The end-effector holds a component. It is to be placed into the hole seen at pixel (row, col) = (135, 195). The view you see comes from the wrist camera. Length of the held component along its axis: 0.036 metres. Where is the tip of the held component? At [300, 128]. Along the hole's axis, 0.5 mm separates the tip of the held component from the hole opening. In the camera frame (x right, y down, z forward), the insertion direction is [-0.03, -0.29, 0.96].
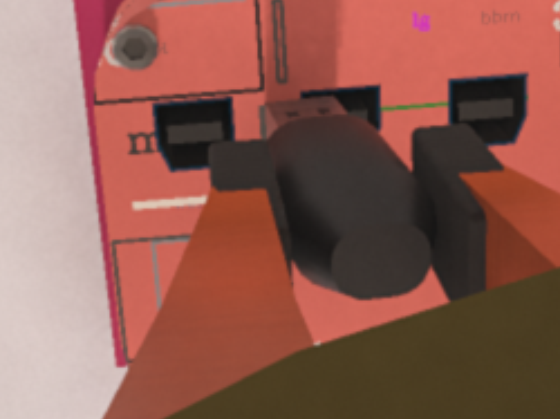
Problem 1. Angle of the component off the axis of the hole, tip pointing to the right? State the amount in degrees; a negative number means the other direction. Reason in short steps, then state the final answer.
Tip at [300, 128]
30 mm back along its center line: [362, 231]
If it were straight, that would be at [336, 232]
The difference has a component of 26.7 px to the right
At about 11.28 px/mm, that's 26.7 / 11.28 = 2.4 mm
Its back end leans asin(2.4 / 30) = 5° that way, so its tip points to the left
So: -5

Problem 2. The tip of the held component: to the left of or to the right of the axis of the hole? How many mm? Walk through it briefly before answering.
Tip at [300, 128], hole at [195, 135]
Gap along the axis ≈ 0.5 mm
Pushed straight in, it lands at [299, 127]
Its miss has a component of 104.2 px to the right
Scale that way ≈ 8.59 px/mm
Offset = 104.2 / 8.59 = 12.1 mm
So: 12.1 mm right

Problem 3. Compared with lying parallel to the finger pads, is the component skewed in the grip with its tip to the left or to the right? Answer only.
left
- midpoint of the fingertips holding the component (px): [341, 187]
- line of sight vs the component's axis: 21 degrees
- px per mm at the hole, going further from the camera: 8.2
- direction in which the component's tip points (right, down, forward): [-0.11, -0.29, 0.95]
